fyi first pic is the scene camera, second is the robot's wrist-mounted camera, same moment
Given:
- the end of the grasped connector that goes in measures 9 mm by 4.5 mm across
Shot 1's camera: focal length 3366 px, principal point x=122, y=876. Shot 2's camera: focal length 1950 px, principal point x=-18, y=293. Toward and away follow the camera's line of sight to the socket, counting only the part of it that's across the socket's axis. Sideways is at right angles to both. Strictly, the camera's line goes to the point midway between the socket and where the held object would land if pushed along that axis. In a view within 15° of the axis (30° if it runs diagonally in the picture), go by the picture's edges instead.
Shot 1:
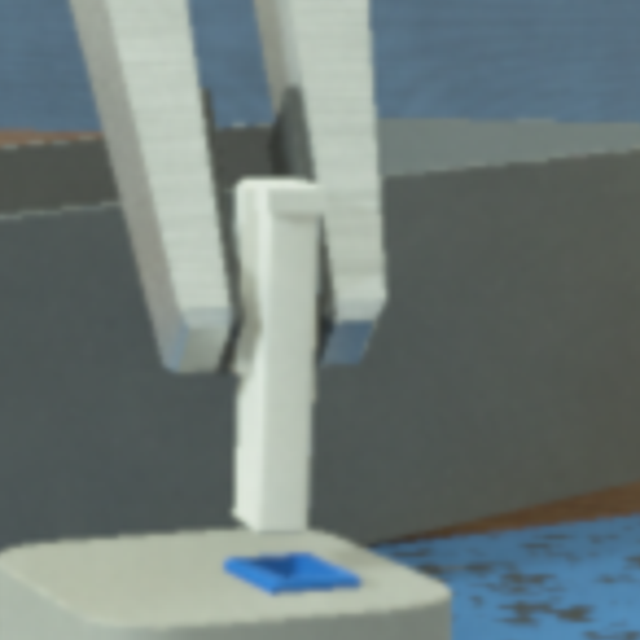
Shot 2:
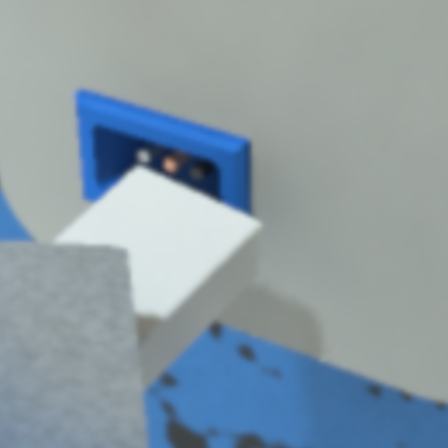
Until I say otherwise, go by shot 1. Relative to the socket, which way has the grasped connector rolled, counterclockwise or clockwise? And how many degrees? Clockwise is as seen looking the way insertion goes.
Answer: 8° clockwise
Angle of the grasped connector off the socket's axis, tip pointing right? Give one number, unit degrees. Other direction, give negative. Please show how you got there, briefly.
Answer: Tip at x=270, y=525
20 mm back along its center line: x=279, y=289
If it were straight, that would be at x=268, y=289
The difference has a component of 10.8 px right
At about 11.9 px/mm, that's 10.8 / 11.9 = 0.9 mm
Its back end leans asin(0.9 / 20) = 3° that way, so its tip points left
Answer: -3
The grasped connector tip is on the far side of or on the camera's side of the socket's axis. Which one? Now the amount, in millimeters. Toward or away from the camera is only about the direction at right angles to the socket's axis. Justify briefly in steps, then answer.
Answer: Shot 1: tip at x=270, y=525, socket at x=291, y=566
Shot 2: tip at x=198, y=219, socket at x=156, y=176
Let g be the gap along the axis, d the offset away from shot 1's camera, and s the offset to the right in shot 1
s ≈ -1.8 mm
In shot 1 it looks 3.5 mm out along the axis: 0.98 g + 0.18 d = 3.5
In shot 2 it looks 3.6 mm across the axis (down is positive): 0.92 d + 0.38 s = 3.6
Solving: g = 2.7 mm, d = 4.7 mm
Answer: 4.7 mm to the far side
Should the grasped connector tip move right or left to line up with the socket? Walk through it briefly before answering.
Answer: Tip at x=270, y=525, socket at x=291, y=566
Gap along the axis ≈ 2.7 mm
Pushed straight in, it lands at x=270, y=556
Its miss has a component of 20.7 px left
Scale that way ≈ 11.75 px/mm
Offset = 20.7 / 11.75 = 1.8 mm
Answer: Right
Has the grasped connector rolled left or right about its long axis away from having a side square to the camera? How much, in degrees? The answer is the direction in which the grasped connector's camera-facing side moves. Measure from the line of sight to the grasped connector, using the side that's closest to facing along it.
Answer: 13° right
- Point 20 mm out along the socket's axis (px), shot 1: x=290, y=328
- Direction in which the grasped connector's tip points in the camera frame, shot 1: [-0.03, 0.97, 0.26]
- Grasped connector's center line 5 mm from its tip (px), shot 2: x=151, y=264
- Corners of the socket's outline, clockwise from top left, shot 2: x=91, y=122, x=220, y=162, x=222, y=232, x=96, y=189
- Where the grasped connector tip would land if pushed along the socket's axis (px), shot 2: x=223, y=197
